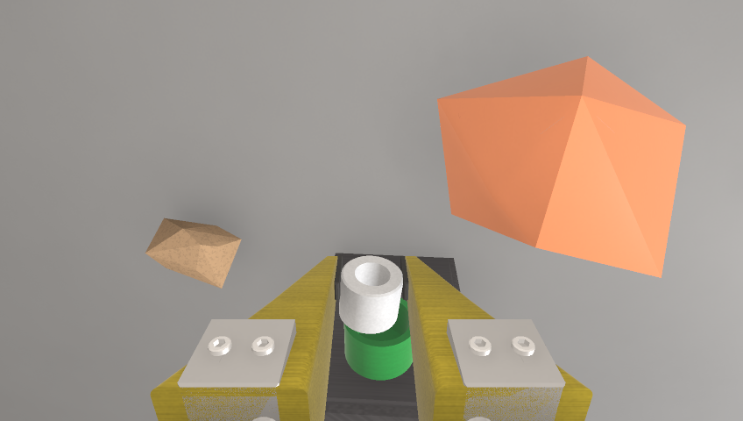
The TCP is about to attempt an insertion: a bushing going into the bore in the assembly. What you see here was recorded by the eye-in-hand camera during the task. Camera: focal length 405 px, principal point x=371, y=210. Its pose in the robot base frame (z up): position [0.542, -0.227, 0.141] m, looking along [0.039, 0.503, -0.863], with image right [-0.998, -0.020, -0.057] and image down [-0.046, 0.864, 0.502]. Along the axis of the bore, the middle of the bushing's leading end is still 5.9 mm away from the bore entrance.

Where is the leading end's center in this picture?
x=368, y=310
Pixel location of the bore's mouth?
x=380, y=317
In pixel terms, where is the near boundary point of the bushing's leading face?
x=367, y=333
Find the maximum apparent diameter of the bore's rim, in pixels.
60 px
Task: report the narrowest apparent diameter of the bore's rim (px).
44 px
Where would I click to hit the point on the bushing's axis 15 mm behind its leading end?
x=372, y=274
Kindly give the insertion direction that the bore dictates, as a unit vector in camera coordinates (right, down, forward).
[-0.01, 0.86, 0.50]
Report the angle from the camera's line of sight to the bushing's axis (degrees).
45°
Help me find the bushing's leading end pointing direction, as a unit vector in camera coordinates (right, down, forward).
[-0.09, 0.85, 0.51]
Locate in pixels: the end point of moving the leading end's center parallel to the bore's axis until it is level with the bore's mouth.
x=368, y=324
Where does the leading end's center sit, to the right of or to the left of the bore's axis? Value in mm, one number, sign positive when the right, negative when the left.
-4.0
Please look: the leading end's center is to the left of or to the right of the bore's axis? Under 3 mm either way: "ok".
left
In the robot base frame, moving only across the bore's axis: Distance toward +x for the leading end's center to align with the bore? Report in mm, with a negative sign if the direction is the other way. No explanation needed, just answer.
-3.9
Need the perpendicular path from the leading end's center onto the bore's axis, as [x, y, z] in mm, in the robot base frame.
[-3.9, 0.0, -3.3]
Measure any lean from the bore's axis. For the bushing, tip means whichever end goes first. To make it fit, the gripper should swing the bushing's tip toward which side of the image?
Right
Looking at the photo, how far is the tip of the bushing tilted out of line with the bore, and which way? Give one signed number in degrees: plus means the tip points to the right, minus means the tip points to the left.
-4°
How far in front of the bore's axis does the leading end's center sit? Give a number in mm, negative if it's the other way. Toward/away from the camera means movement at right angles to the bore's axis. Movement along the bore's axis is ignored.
3.1
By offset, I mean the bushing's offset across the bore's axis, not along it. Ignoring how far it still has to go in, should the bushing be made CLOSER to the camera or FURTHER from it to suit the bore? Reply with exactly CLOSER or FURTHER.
FURTHER
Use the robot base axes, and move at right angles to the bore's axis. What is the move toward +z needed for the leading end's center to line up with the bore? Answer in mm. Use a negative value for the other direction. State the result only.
-3.3
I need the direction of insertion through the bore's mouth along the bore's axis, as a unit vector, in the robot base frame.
[-0.01, 1.00, 0.00]
